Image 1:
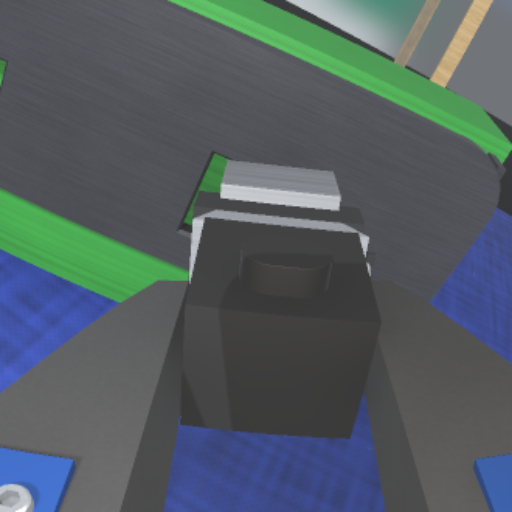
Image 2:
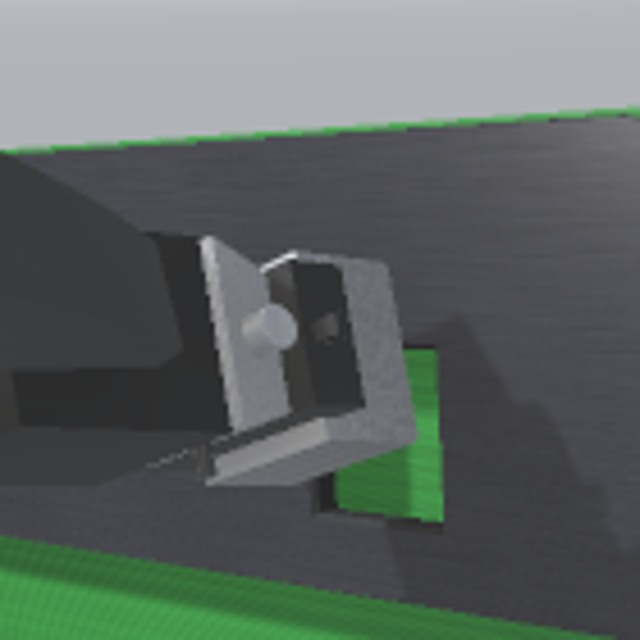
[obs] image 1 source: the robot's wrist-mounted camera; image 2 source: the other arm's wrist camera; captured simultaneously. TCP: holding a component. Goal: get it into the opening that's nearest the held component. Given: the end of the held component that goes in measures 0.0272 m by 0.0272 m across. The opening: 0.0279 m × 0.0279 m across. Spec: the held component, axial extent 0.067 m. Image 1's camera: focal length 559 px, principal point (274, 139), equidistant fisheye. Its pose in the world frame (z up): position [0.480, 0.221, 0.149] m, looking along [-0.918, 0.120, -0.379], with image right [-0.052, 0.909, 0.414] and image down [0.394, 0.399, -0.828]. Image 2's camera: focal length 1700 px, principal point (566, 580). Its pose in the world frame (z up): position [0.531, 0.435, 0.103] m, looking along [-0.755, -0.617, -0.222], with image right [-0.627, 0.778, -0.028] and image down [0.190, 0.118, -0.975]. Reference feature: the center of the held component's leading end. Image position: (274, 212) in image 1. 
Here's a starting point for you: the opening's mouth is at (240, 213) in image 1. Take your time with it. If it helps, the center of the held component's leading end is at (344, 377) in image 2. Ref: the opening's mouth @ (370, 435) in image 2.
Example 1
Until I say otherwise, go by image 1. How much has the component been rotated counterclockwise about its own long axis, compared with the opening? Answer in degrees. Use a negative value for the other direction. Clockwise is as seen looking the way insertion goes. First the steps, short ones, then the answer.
Across its tip, its midline runs from (225, 207) to (322, 217)
Matched to the opening, that would run from (229, 193) to (318, 230)
So it's rolled about 18° counterclockwise
Answer: 18
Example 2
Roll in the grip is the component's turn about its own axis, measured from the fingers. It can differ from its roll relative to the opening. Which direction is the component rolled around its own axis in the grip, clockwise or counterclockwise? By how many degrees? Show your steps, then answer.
Across its tip, its midline runs from (225, 207) to (322, 217)
Square in the fingers, that would run from (225, 212) to (323, 212)
So it's rolled about 7° clockwise
Answer: clockwise, 7°
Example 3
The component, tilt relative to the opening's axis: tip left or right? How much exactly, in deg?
left, 1°
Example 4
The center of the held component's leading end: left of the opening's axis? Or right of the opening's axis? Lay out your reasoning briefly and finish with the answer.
Tip at (274, 212), opening at (240, 213)
Gap along the axis ≈ 11.2 mm
Pushed straight in, it lands at (276, 192)
Its miss has a component of 32.1 px right
Scale that way ≈ 3.51 px/mm
Offset = 32.1 / 3.51 = 9.1 mm
Answer: right
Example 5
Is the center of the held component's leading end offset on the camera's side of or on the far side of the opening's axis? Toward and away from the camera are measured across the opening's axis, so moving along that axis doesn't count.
camera's side
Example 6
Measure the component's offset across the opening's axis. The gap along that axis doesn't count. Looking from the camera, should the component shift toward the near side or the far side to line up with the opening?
Far side
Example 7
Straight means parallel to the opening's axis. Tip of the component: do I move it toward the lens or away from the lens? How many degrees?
Toward the lens, 8°
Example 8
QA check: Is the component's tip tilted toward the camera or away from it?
The tip is tilted 8° away from the camera.
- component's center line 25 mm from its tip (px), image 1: (274, 256)
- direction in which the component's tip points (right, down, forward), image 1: [0.00, -0.27, 0.96]
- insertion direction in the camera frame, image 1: [0.04, -0.40, 0.92]
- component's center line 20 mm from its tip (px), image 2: (241, 371)
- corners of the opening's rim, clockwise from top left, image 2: (304, 345), (431, 351), (439, 529), (315, 513)
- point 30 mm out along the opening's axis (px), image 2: (226, 461)
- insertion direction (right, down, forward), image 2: [0.62, -0.19, 0.76]
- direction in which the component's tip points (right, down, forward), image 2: [0.63, -0.05, 0.78]
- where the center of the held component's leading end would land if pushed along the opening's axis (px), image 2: (395, 369)
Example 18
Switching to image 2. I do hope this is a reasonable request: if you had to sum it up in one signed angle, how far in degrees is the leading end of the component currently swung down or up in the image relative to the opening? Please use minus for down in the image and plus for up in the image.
-8°
